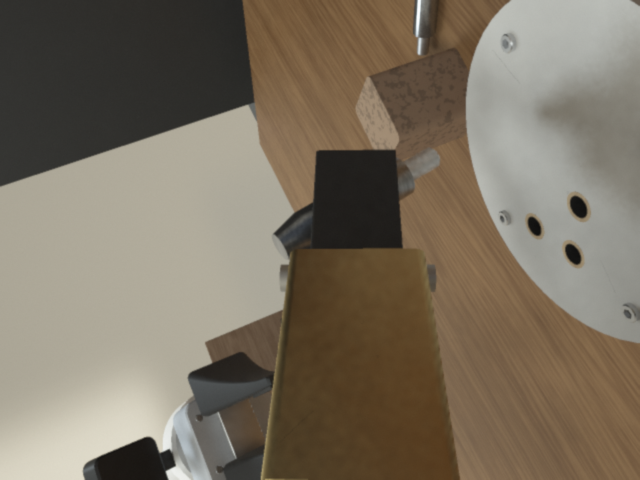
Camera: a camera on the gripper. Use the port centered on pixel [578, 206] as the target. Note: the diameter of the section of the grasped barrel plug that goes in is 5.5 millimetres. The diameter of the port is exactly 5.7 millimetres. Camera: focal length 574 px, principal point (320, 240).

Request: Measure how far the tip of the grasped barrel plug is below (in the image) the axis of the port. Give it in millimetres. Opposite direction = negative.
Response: -24.5

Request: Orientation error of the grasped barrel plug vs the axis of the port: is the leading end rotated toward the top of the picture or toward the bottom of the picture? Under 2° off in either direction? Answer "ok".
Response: Up

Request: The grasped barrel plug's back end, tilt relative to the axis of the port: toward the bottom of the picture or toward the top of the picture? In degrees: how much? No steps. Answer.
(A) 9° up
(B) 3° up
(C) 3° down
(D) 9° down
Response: D

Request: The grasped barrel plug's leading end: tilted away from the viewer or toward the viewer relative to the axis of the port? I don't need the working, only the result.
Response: Away

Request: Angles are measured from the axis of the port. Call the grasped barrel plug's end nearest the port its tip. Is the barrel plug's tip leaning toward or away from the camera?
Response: It's leaning away from the camera.

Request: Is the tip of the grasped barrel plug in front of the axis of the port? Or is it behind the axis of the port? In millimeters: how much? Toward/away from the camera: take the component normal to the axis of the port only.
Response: Behind, 14.8 mm
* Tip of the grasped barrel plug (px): (434, 155)
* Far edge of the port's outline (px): (571, 208)
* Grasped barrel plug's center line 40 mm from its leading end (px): (304, 232)
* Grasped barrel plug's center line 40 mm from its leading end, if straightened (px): (288, 211)
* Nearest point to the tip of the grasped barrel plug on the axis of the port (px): (500, 240)
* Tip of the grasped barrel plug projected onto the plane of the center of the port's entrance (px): (506, 128)
